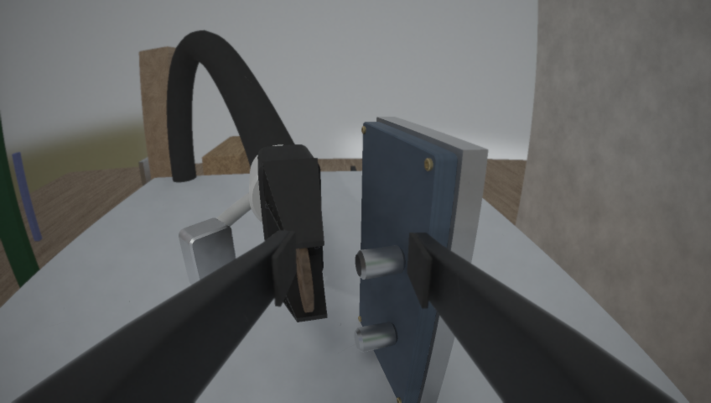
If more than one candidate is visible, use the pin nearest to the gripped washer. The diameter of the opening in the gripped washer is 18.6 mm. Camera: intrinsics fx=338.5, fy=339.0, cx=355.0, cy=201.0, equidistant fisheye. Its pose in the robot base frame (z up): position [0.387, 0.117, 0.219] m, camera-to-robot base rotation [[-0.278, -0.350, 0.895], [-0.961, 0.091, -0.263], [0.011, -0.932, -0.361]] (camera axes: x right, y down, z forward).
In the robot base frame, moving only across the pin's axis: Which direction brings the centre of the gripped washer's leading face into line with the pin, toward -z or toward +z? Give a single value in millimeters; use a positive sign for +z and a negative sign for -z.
0
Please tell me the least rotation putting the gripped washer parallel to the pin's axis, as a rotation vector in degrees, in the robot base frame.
[0, 0, 0]
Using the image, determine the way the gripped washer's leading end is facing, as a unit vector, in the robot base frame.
[0.00, -1.00, 0.00]
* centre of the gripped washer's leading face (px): (306, 272)
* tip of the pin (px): (358, 265)
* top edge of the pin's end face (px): (356, 254)
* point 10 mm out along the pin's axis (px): (340, 268)
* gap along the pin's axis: 28 mm
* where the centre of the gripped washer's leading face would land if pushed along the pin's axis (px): (357, 265)
